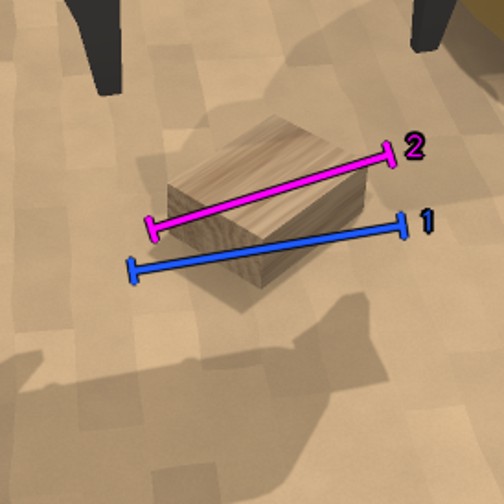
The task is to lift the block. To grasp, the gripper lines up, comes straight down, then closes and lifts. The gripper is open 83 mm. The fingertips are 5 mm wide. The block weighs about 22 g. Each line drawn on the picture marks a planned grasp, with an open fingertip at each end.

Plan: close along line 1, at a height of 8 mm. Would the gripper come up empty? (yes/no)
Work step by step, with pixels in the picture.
Open fingertips: (132, 271) and (402, 225)
Way in: clear.
The fingers overlap it by 11 mm from their tips.
They meet a corner or a slope.
That's too steep for friction to hold.
Answer: yes
